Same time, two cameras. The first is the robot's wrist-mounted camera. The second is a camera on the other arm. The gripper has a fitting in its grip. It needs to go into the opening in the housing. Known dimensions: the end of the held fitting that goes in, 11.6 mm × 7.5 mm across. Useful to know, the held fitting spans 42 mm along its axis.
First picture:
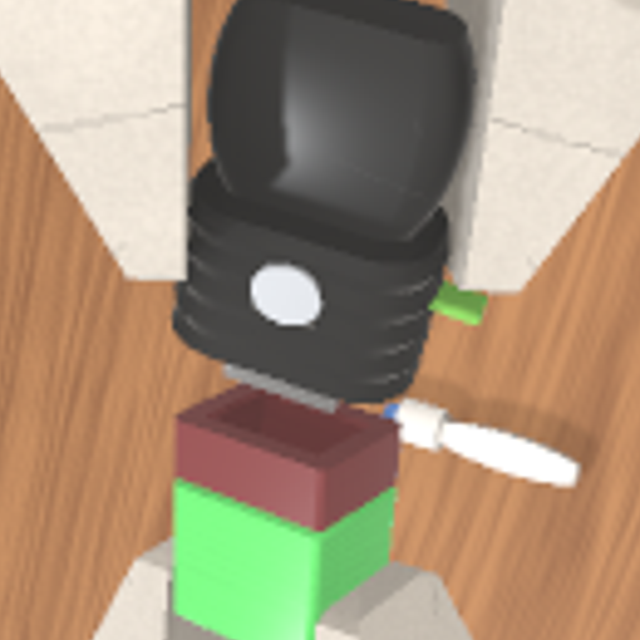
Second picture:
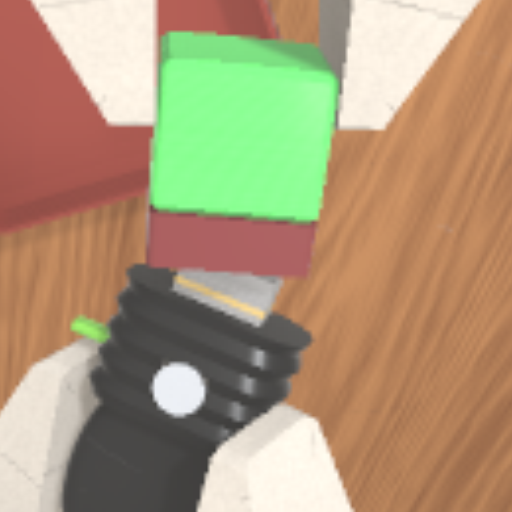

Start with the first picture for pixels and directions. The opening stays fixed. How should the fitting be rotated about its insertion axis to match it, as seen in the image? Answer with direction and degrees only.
clockwise 18 degrees

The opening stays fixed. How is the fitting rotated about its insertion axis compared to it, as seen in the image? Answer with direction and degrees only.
counterclockwise 18 degrees

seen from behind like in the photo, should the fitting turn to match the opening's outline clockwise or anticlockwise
clockwise

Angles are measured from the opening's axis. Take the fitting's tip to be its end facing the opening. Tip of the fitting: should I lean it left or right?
Right.

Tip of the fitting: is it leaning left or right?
Left.

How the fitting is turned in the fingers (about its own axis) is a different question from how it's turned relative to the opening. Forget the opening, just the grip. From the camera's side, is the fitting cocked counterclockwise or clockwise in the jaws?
clockwise

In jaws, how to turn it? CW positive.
-21°

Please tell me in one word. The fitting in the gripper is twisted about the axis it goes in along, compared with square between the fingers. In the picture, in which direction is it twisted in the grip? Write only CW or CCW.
CW

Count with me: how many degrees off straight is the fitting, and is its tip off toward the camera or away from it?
19 degrees, away from the camera.

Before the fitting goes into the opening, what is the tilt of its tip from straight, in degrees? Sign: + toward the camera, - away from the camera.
-19°

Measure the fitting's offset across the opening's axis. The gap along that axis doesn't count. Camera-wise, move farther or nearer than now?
Nearer
